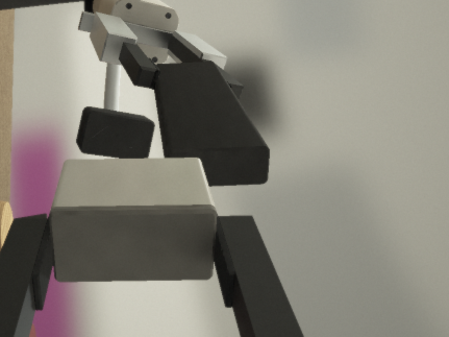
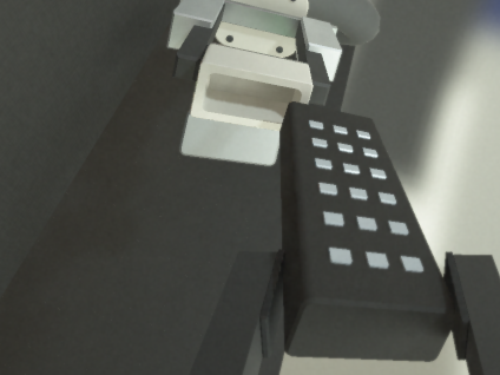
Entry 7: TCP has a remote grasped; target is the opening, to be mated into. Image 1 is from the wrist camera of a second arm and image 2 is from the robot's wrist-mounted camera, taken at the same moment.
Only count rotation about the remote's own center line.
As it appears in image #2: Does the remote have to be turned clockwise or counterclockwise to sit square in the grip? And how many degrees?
Counterclockwise, 19°
